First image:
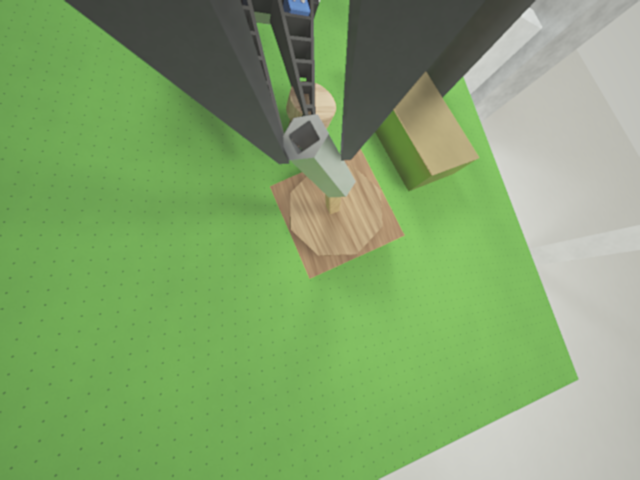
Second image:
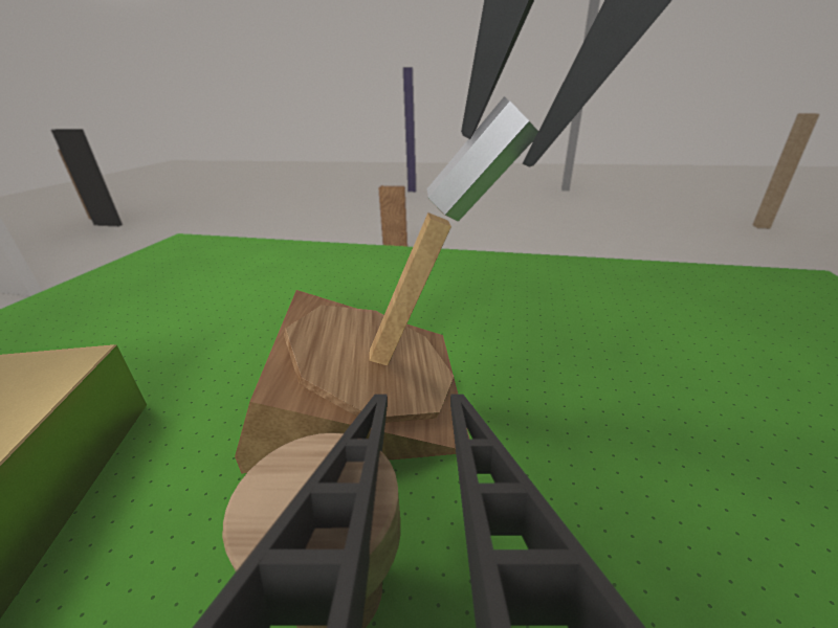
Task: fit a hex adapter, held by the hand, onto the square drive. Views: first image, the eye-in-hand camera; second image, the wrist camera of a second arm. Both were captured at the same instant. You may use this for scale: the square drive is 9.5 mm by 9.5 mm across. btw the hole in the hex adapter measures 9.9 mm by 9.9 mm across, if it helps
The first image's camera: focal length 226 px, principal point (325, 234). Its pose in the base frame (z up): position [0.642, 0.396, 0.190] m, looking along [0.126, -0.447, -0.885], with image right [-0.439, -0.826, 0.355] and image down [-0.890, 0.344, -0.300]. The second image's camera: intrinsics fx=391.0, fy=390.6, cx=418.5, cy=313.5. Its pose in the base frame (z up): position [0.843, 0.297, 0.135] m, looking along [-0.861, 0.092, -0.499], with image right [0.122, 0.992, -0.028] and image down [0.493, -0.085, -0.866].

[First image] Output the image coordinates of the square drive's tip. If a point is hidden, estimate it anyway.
(333, 173)
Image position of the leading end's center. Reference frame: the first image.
(338, 182)
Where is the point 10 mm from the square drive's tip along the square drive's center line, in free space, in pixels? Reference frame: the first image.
(333, 166)
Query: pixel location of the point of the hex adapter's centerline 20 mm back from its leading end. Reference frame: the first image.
(326, 166)
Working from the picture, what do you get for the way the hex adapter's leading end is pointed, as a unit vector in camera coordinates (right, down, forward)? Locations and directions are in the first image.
[0.33, 0.16, 0.93]
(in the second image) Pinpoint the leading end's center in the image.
(442, 205)
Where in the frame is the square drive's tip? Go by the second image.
(439, 219)
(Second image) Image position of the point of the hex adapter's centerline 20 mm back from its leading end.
(475, 167)
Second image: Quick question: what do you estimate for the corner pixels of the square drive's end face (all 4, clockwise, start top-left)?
(427, 212), (448, 220), (451, 227), (430, 218)
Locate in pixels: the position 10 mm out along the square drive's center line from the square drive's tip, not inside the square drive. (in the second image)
(449, 196)
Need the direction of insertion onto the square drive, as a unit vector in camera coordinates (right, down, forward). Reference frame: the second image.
[-0.38, 0.82, 0.43]
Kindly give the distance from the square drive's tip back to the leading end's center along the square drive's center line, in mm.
4.2
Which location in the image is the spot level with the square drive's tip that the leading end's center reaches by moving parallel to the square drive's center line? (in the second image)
(438, 214)
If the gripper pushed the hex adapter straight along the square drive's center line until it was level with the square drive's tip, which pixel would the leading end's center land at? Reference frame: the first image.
(338, 185)
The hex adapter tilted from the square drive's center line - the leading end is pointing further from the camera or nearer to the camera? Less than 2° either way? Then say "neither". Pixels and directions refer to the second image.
Further
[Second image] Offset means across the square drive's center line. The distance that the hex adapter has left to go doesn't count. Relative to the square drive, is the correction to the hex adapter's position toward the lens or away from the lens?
Toward the lens
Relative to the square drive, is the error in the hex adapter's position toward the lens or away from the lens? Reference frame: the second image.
Away from the lens
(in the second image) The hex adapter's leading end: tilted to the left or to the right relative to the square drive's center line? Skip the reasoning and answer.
Left
